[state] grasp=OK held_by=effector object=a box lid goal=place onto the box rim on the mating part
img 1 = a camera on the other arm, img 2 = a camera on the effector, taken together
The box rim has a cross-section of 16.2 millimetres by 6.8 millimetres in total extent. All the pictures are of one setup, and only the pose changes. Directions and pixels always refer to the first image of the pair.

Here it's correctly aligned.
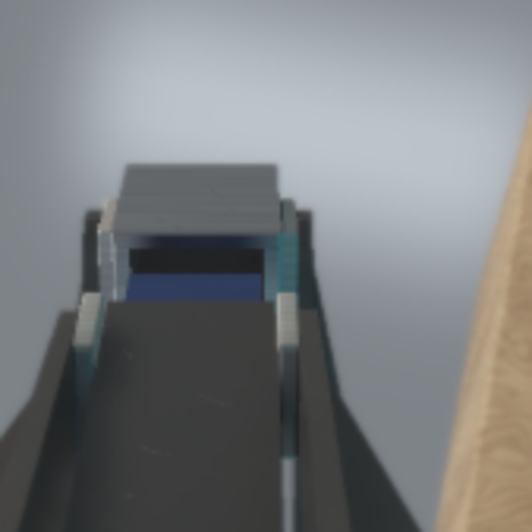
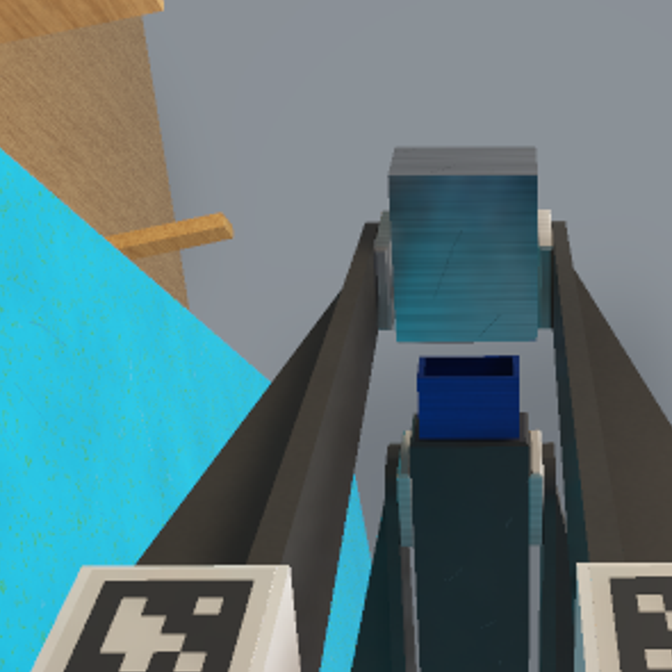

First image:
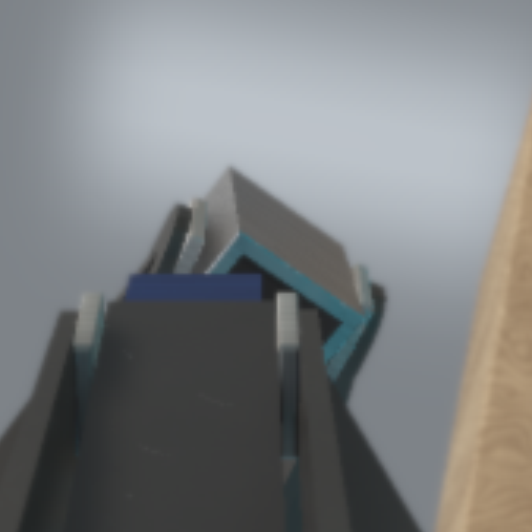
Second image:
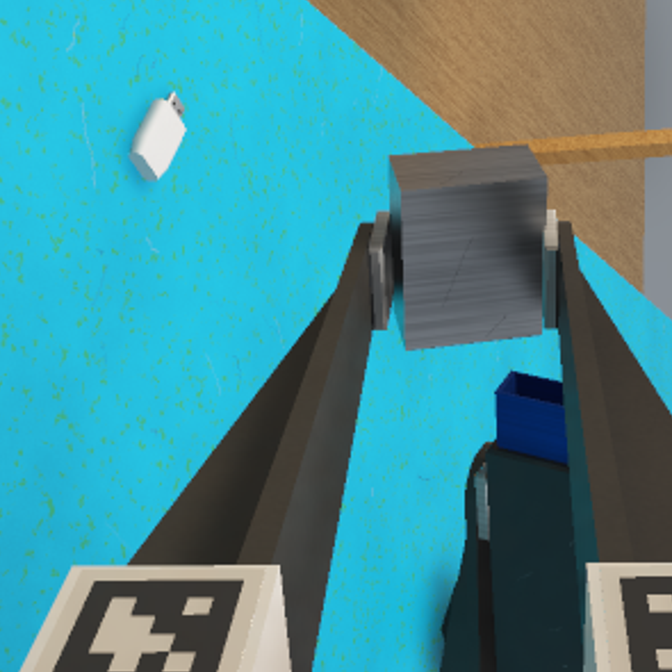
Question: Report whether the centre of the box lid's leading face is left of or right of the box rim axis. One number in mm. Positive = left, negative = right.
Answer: -10

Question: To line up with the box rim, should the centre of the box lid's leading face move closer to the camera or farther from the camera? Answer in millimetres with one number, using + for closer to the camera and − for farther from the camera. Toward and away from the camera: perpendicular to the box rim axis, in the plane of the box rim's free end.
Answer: 8

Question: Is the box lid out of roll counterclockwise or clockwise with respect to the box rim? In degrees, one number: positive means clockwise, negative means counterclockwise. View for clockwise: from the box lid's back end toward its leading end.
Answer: -37

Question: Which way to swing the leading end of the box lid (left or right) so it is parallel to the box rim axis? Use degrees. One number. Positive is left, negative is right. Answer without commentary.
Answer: 3

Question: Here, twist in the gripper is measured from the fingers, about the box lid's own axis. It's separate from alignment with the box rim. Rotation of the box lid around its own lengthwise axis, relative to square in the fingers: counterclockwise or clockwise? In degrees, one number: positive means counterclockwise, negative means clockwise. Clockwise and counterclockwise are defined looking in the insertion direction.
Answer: 13
